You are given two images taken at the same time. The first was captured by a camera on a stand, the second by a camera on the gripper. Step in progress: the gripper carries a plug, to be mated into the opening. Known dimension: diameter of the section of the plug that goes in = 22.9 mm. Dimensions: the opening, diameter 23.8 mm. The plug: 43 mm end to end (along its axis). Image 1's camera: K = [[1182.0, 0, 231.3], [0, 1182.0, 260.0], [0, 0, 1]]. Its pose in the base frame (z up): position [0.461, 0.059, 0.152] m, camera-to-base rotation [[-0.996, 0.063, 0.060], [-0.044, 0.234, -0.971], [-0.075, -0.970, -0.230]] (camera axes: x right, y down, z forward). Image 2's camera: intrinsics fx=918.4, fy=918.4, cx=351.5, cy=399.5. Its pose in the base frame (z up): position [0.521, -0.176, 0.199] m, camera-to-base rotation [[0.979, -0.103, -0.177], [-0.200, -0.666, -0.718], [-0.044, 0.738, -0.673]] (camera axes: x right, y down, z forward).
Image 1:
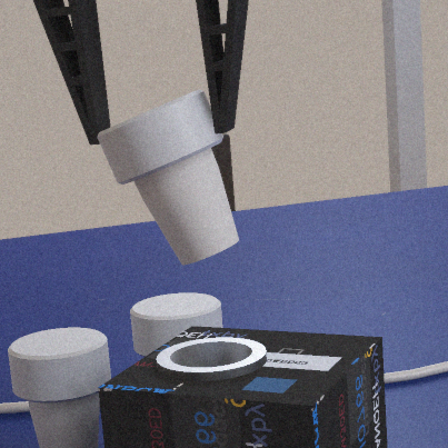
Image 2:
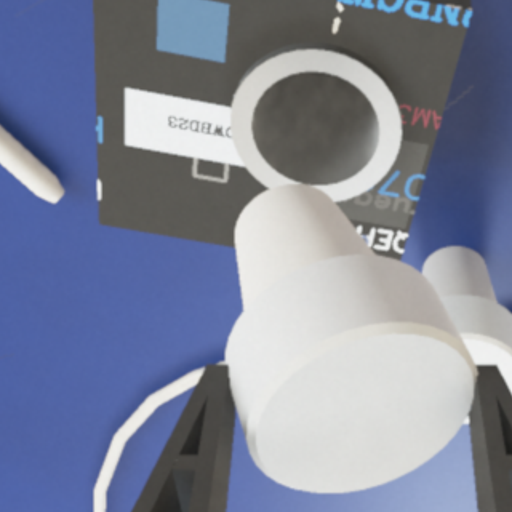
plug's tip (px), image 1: (210, 252)
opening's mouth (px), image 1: (211, 354)
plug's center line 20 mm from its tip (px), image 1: (182, 186)
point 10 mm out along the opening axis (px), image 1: (208, 320)
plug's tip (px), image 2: (288, 230)
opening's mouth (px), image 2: (315, 131)
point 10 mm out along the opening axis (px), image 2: (311, 162)
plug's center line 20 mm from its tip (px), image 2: (321, 309)
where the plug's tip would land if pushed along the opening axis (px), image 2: (302, 129)
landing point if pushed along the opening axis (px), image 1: (218, 354)
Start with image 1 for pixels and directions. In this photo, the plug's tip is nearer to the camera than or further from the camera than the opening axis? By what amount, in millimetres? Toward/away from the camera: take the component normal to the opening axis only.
0.9 mm nearer
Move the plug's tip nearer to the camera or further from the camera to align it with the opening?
further
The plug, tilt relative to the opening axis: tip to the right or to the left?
right
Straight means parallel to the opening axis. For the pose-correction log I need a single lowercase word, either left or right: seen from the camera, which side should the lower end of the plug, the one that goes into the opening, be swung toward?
left
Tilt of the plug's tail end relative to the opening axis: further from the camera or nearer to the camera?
further
